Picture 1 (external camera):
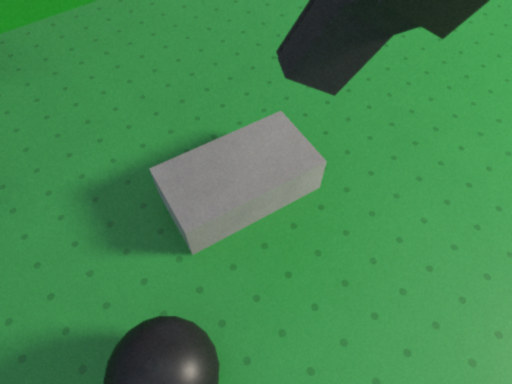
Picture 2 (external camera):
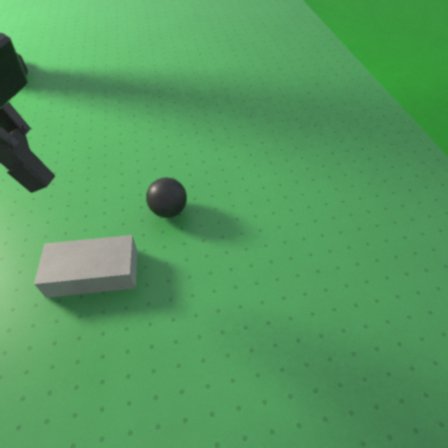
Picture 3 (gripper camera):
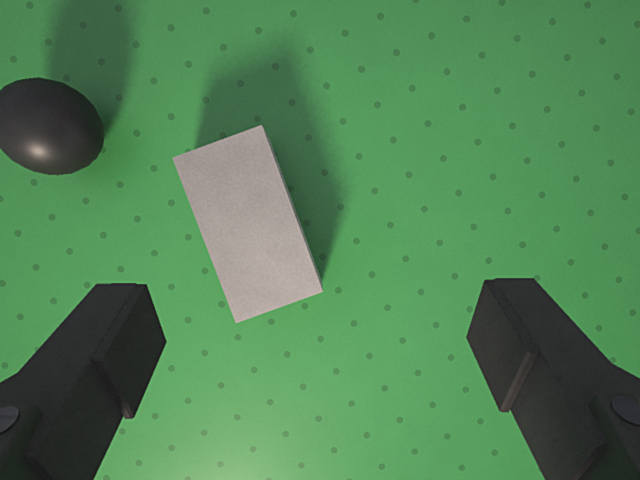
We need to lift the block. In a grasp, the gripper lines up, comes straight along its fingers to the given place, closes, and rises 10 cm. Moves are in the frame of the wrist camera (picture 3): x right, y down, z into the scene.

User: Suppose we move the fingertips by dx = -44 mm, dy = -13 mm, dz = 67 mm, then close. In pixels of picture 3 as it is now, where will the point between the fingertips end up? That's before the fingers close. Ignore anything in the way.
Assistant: (215, 250)

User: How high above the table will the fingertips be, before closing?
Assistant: 16 mm

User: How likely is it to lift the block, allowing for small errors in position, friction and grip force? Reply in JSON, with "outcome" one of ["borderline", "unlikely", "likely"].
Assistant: {"outcome": "unlikely"}
